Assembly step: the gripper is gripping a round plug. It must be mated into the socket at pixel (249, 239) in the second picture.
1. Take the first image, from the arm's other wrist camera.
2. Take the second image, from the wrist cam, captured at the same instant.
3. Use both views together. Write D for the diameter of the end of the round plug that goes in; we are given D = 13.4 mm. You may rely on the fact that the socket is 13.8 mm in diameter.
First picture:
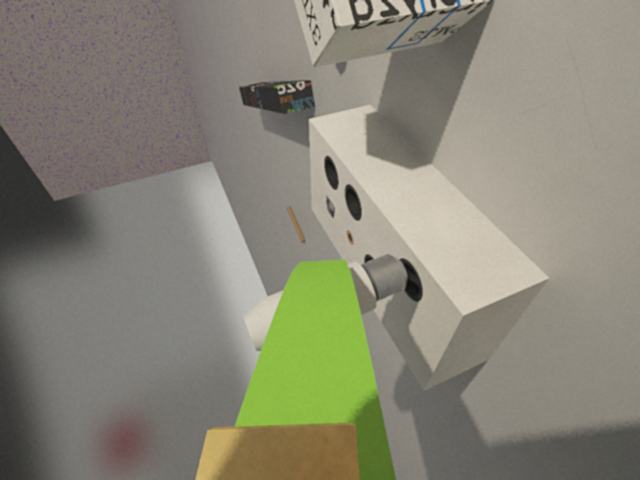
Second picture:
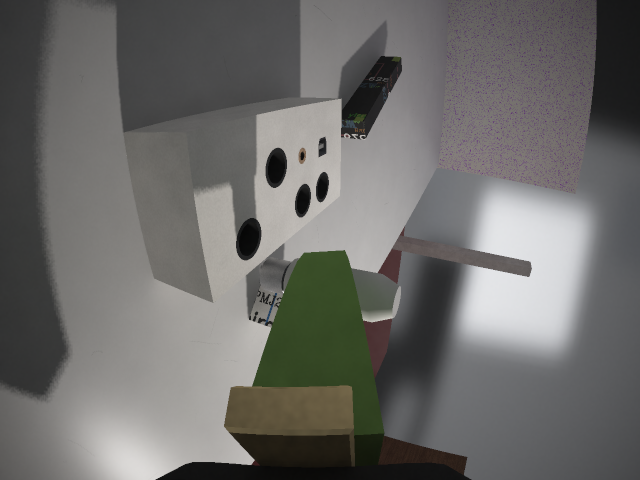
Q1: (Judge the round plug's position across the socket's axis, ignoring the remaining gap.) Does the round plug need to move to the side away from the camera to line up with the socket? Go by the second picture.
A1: No
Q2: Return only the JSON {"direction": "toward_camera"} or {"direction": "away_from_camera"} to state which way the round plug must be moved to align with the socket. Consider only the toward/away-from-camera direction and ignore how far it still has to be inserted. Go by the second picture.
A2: {"direction": "toward_camera"}
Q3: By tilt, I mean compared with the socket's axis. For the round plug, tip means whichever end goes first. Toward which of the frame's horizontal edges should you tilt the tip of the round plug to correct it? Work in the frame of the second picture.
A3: Toward the top edge
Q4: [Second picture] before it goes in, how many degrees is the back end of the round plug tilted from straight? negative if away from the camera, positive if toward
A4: +3°
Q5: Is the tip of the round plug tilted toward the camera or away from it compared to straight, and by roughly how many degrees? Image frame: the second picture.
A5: Away from the camera, 3°
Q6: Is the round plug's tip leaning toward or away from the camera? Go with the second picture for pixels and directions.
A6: It's leaning away from the camera.
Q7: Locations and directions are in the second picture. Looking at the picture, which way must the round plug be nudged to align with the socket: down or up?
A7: Up
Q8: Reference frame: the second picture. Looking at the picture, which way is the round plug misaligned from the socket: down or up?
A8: Down
